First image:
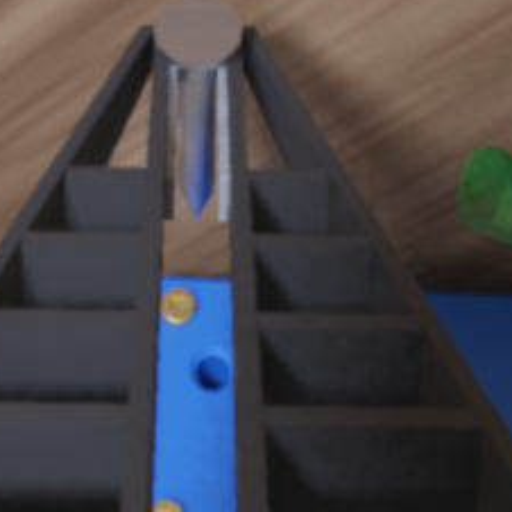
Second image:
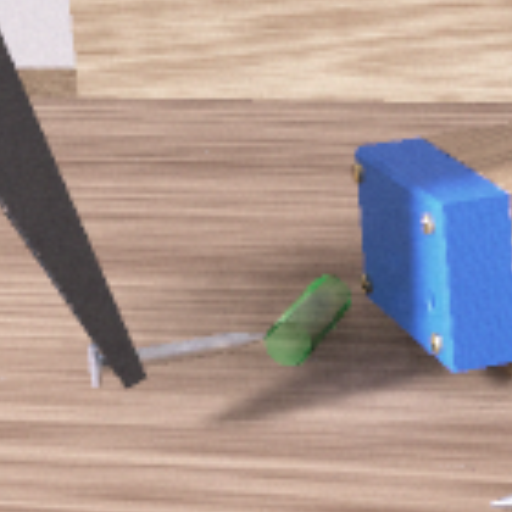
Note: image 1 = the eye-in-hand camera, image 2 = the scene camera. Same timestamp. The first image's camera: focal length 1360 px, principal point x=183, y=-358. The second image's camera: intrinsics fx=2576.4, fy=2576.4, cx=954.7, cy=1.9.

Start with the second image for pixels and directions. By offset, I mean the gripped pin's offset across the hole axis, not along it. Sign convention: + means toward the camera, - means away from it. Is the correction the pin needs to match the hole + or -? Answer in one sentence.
The correction is -.

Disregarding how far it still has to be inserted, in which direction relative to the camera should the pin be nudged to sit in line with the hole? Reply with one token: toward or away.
away

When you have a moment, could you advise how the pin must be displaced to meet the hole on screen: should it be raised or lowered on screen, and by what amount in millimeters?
Raised, 1.2 mm
